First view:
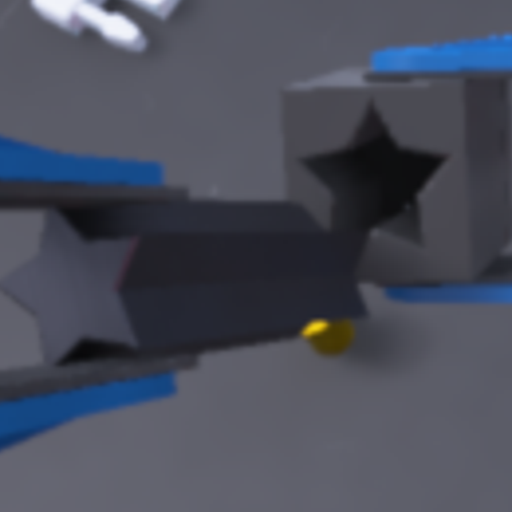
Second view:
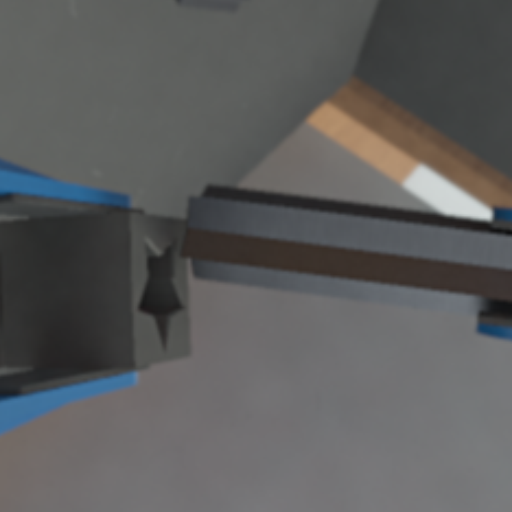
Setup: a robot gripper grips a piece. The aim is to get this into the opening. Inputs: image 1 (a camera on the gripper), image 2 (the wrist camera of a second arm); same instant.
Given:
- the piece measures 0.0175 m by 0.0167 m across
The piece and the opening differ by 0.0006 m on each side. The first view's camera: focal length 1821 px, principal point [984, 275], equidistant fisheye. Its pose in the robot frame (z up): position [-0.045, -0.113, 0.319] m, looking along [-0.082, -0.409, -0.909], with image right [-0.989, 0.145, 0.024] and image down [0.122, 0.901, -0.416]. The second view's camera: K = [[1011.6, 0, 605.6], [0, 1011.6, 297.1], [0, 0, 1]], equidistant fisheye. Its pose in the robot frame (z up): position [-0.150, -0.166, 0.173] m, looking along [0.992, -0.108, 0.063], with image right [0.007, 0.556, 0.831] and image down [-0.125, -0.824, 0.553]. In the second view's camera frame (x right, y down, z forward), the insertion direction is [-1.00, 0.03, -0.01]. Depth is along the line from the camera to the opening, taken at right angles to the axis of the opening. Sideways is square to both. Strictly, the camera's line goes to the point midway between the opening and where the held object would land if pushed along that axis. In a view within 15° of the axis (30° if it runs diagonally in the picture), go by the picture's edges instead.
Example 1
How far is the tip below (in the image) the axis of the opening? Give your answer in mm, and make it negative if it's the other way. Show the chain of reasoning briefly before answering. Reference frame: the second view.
Tip at [194, 229], opening at [162, 288]
Gap along the axis ≈ 3.5 mm
Pushed straight in, it lands at [177, 230]
Its miss has a component of 57.5 px up in the image
Scale that way ≈ 5.64 px/mm
Offset = 57.5 / 5.64 = 10.2 mm
Final answer: -10.2
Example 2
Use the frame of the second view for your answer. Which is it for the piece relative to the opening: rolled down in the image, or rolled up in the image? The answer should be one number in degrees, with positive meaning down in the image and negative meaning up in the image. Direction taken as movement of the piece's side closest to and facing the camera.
15
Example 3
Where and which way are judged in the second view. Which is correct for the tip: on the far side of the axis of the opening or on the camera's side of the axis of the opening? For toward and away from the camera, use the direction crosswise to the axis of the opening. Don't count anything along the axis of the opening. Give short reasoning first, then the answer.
The second view: tip at [194, 229], opening at [162, 288]
The first view: tip at [318, 271], opening at [375, 185]
Let g be the gap along the axis, d the offset away from the second view's camera, and s the offset downward in the second view
s ≈ -10.2 mm
In the second view it looks 6.2 mm out along the axis: 0.91 g + 0.42 d + 0.01 s = 6.2
In the first view it looks 11.8 mm out along the axis: 0.28 g + 0.87 d - 0.41 s = 11.8
Solving: g = 3.4 mm, d = 7.7 mm
Final answer: far side
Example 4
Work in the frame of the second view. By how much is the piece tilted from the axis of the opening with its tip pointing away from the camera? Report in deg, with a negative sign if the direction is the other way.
-6
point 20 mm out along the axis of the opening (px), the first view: [334, 208]
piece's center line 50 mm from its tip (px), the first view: [138, 283]
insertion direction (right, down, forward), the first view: [-0.08, -0.18, 0.98]
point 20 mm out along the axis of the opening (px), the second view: [267, 285]
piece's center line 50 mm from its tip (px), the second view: [465, 264]
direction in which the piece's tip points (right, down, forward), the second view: [-0.98, -0.13, -0.12]
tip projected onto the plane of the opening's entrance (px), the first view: [326, 266]
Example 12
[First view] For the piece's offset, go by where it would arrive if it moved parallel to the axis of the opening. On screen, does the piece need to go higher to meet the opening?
Yes
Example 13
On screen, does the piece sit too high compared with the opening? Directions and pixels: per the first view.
No
